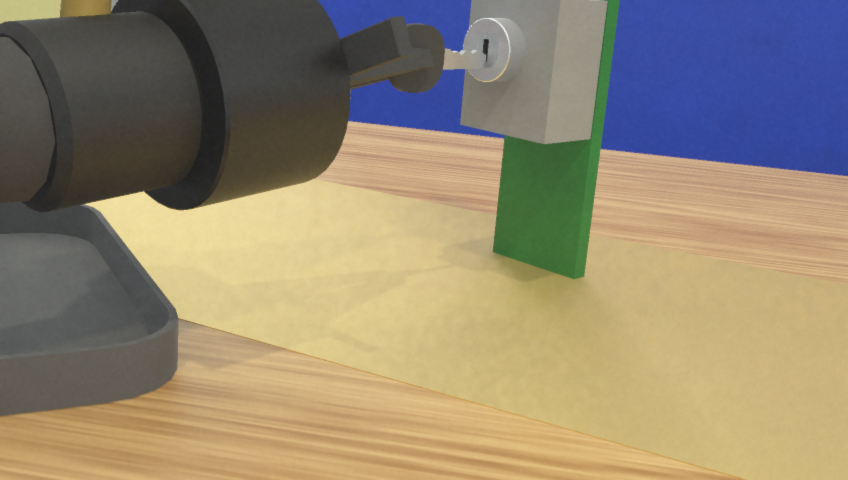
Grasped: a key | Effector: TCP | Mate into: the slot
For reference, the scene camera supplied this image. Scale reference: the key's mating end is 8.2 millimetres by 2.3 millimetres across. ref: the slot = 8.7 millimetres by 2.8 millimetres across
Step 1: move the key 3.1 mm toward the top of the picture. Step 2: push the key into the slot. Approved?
Not yet. Swing the key's tail end 5 deg to the near side, pivoting on its tip. Then make that move, and slide it straight in.
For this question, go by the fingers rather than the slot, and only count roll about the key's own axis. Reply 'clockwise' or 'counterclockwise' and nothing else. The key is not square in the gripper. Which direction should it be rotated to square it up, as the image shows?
counterclockwise
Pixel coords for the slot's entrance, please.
(485, 50)
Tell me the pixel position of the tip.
(483, 58)
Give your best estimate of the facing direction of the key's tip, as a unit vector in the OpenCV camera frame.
[0.76, -0.12, 0.64]
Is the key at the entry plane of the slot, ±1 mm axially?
yes
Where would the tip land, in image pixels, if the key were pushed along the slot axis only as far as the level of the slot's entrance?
(485, 58)
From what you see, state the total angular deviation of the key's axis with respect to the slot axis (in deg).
5 deg
